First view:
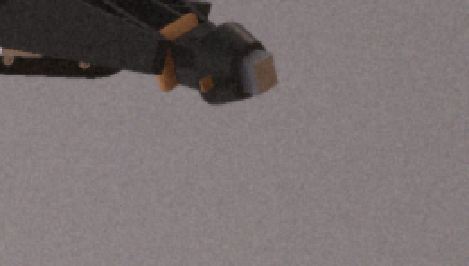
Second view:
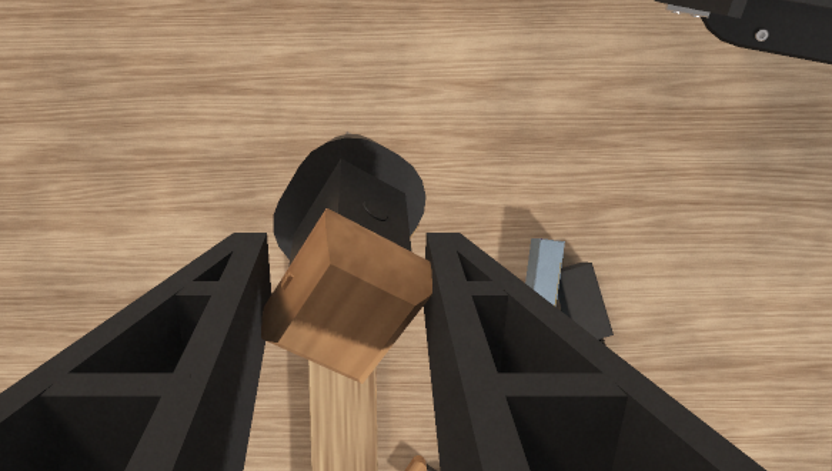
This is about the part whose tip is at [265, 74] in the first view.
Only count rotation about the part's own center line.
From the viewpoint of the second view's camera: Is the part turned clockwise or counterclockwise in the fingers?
clockwise
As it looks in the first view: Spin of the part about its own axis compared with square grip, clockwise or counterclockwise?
counterclockwise
